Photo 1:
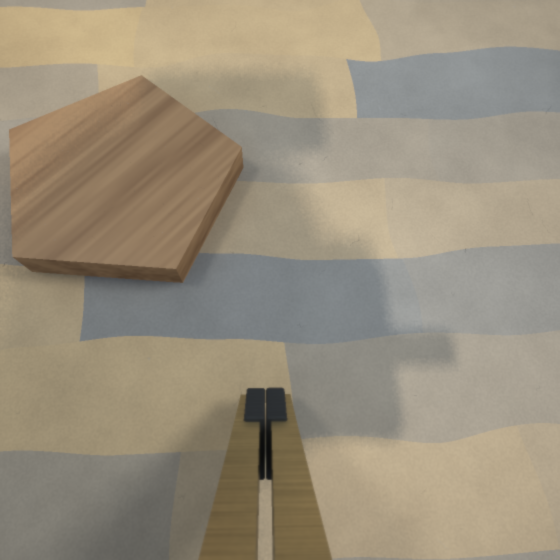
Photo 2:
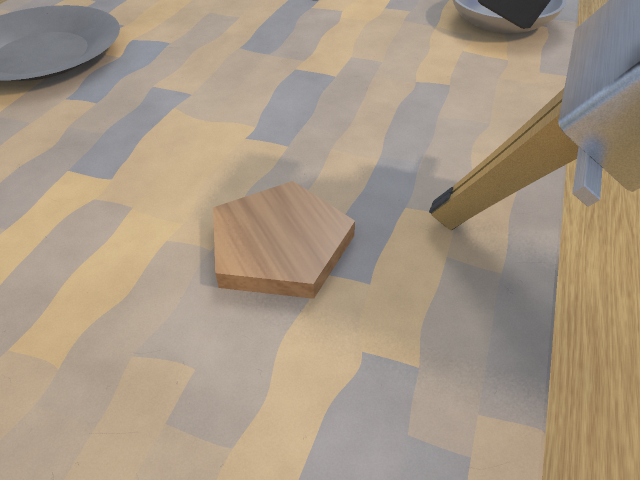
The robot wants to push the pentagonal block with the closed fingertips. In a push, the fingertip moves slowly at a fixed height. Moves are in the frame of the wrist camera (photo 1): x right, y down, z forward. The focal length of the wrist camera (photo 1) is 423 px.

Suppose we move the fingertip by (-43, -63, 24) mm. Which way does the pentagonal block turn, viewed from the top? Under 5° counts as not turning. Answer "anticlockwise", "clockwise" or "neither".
neither
